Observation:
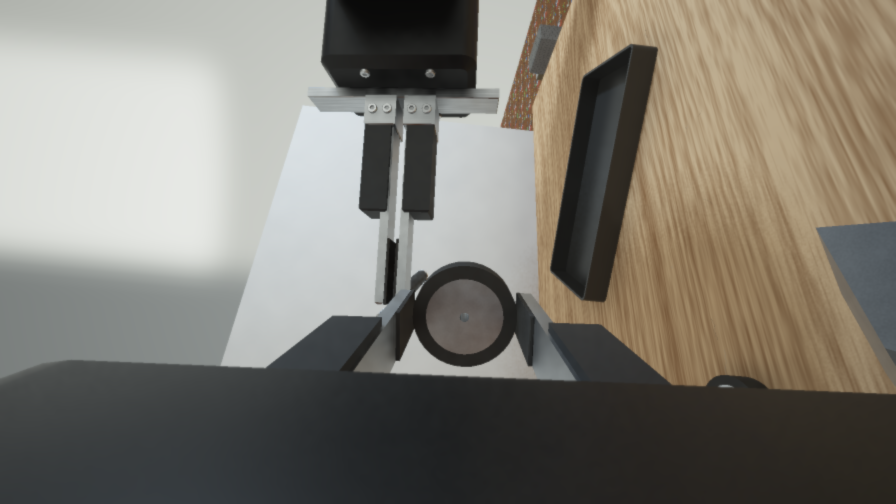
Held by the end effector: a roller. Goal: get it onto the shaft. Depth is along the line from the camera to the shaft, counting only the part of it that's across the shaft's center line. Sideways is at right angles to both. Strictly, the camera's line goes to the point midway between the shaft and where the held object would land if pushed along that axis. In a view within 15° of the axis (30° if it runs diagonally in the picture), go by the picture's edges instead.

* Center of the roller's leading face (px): (464, 308)
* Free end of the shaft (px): (379, 317)
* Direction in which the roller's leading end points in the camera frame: [0.05, -0.13, 0.99]
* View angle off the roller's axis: 16°
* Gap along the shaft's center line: 2.0 mm
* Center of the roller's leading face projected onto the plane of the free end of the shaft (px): (464, 307)
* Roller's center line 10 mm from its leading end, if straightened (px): (464, 313)
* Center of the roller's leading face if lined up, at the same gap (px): (378, 318)
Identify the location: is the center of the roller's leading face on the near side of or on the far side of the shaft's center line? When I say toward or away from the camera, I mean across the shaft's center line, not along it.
Near side
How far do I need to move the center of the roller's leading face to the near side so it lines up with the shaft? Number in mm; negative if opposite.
-23.9
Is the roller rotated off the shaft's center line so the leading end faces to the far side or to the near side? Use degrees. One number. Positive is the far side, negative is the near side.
-3
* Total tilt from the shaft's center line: 3°
